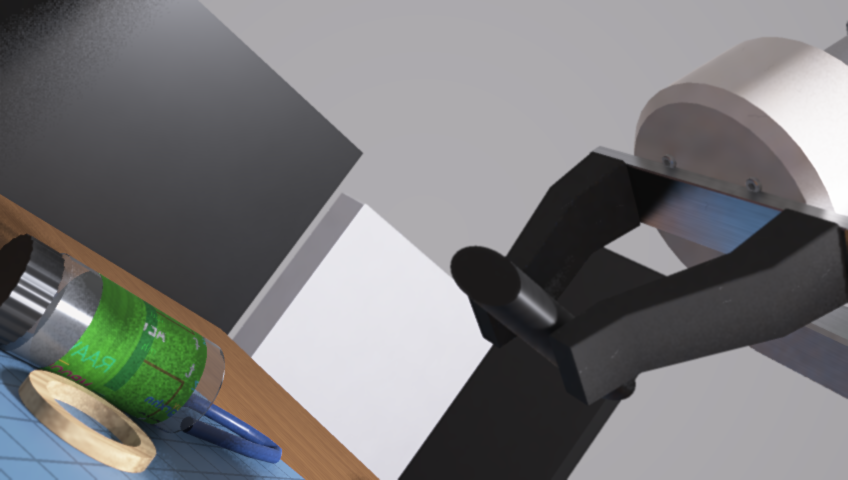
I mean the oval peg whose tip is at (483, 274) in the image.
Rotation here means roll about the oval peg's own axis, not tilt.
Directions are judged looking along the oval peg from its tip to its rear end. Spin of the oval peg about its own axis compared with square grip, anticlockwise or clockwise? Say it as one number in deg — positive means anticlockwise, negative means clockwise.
-3.5

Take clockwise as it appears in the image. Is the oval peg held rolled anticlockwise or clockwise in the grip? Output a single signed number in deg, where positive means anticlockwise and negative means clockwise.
-3.5
